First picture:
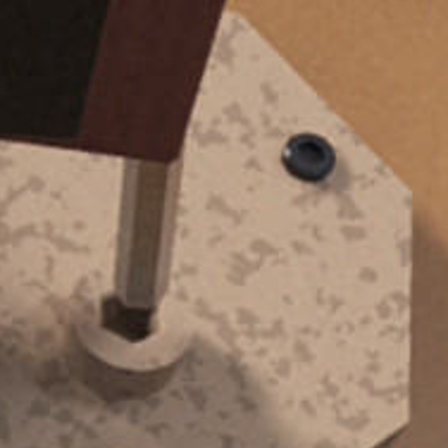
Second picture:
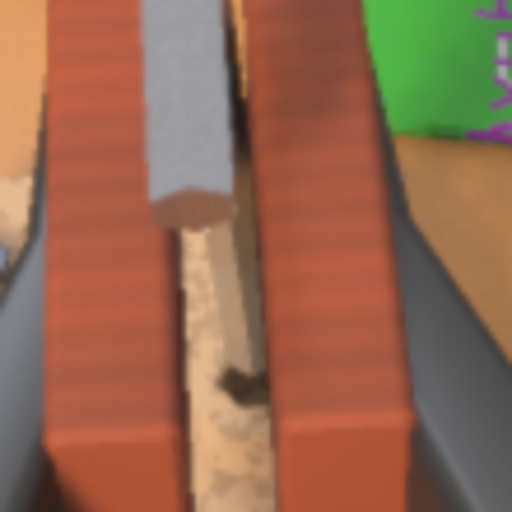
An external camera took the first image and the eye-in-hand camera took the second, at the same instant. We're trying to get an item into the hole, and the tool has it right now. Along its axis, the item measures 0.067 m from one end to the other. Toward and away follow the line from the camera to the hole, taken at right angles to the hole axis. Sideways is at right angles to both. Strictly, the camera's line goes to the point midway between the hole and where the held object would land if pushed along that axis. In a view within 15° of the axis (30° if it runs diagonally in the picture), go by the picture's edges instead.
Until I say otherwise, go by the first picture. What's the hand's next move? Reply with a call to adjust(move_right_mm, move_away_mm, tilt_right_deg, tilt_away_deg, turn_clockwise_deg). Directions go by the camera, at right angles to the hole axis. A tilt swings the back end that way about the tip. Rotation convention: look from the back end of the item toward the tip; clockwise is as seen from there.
adjust(0.3, 0.0, 10, -1, 22)
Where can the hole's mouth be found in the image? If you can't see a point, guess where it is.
(132, 313)
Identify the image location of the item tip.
(140, 289)
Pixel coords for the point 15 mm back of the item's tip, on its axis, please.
(151, 182)
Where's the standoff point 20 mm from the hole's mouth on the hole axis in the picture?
(189, 192)
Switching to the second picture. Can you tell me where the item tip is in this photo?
(251, 349)
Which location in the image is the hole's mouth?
(252, 376)
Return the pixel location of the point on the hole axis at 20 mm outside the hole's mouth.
(251, 215)
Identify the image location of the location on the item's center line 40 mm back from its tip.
(209, 71)
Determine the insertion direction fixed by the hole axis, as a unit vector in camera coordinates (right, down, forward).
[0.02, 0.78, 0.63]
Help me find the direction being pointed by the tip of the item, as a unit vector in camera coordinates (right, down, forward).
[0.08, 0.66, 0.75]
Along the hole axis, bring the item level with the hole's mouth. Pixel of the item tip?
(252, 379)
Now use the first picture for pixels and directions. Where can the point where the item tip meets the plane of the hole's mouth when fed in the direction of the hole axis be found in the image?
(129, 312)
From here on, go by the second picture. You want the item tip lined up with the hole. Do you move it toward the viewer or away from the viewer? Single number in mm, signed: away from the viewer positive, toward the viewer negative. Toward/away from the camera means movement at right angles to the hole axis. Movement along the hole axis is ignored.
0.2
